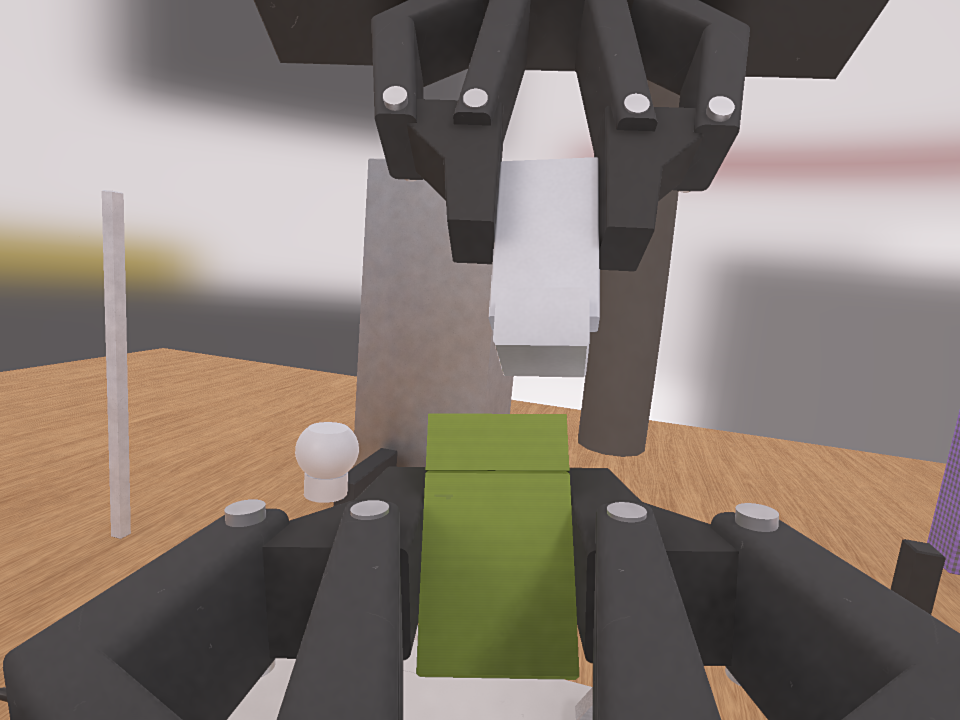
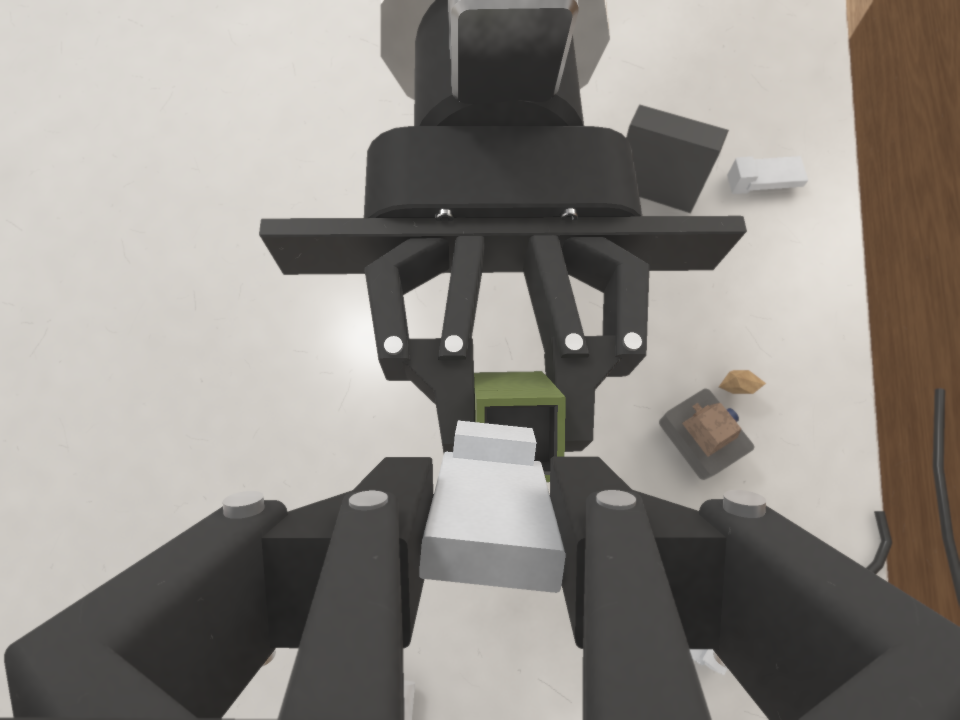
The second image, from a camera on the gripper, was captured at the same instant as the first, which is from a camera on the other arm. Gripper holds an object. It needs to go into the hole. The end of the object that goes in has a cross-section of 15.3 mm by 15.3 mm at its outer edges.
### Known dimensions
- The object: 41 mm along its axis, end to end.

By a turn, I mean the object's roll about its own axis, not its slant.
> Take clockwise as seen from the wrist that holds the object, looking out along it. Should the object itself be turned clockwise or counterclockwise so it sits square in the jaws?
counterclockwise

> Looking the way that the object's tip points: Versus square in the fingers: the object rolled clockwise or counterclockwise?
clockwise

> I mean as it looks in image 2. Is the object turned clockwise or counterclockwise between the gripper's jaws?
clockwise
